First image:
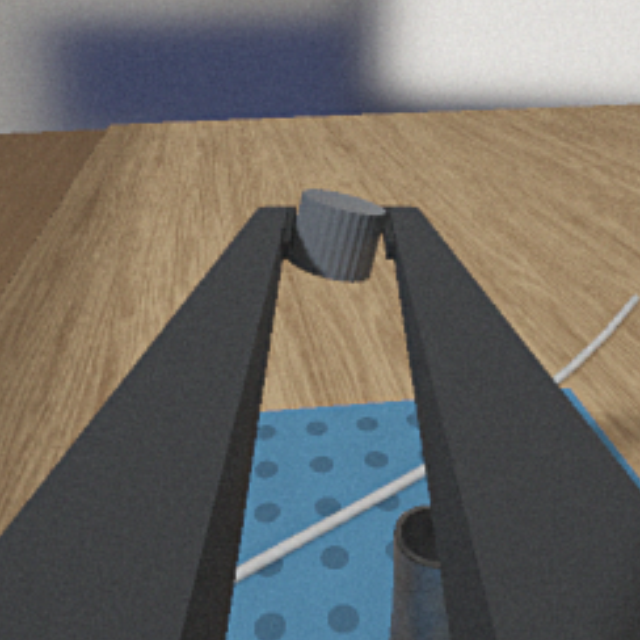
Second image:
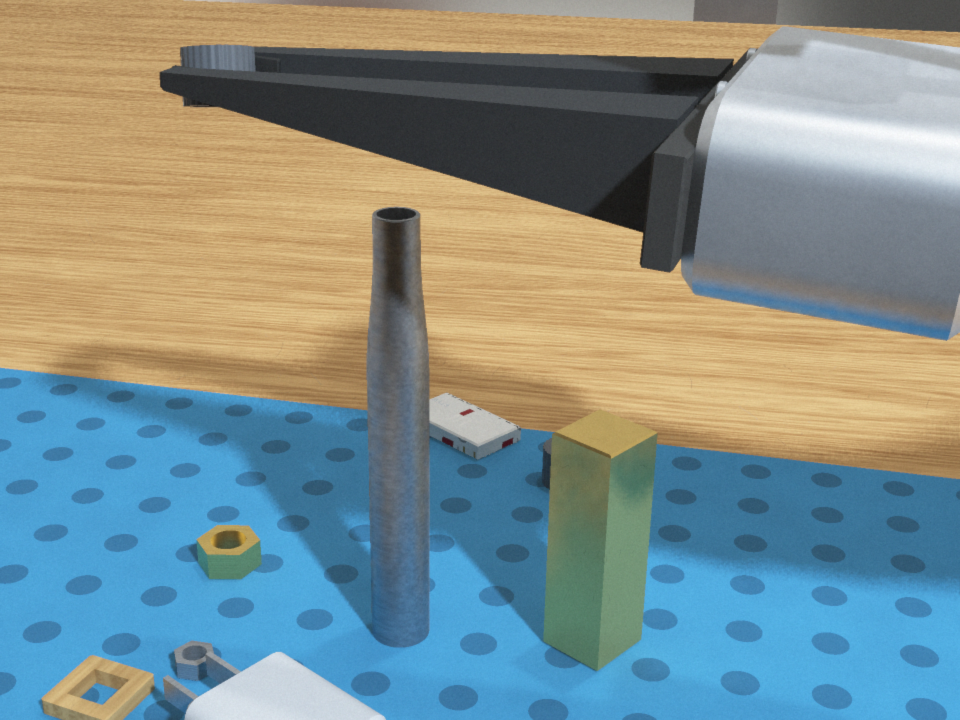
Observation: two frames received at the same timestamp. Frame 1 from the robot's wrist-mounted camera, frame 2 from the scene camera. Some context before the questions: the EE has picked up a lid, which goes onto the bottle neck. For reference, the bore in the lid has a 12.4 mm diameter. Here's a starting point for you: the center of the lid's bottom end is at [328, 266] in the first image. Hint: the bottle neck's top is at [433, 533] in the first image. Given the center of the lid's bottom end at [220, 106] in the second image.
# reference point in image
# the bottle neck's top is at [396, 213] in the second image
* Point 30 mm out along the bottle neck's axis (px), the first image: [439, 345]
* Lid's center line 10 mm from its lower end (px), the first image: [340, 215]
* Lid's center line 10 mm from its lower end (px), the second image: [217, 60]
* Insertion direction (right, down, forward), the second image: [-0.02, 0.91, 0.41]
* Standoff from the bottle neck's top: 25.6 mm
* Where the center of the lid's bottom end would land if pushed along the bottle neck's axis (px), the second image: [227, 214]
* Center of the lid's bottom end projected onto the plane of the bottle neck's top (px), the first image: [329, 386]

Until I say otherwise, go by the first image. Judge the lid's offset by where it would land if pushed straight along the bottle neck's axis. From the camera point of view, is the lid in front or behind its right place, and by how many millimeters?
Behind, 35.0 mm

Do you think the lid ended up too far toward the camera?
No

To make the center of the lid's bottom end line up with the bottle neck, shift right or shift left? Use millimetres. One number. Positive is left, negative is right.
-17.8

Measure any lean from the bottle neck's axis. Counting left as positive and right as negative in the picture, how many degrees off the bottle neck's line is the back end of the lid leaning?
-13°

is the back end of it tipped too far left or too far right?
right

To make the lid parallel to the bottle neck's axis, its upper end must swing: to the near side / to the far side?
Near side

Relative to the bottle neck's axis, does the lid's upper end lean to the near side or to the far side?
Far side
